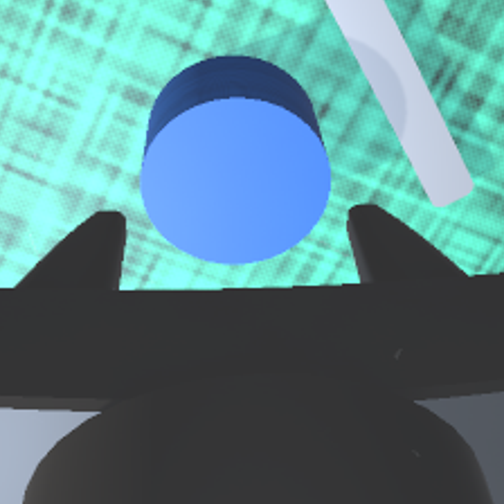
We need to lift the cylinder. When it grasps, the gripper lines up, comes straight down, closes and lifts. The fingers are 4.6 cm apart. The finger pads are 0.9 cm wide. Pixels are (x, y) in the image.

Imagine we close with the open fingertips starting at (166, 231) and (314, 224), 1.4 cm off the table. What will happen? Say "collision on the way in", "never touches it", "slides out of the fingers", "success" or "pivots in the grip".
slides out of the fingers
